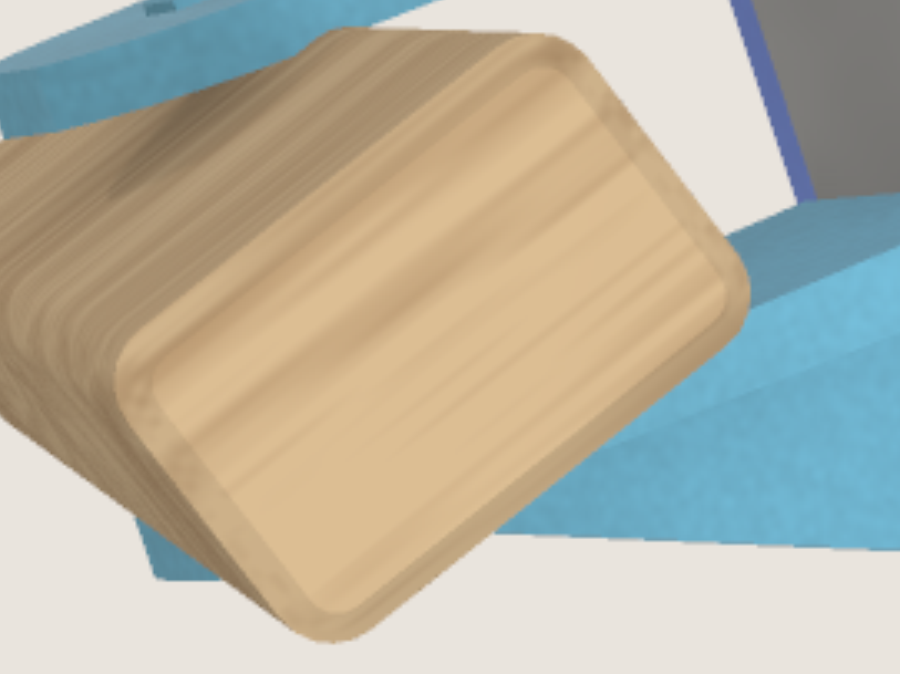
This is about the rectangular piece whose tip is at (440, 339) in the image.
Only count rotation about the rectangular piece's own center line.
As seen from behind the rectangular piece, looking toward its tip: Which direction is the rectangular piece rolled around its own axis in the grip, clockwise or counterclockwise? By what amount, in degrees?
19° clockwise
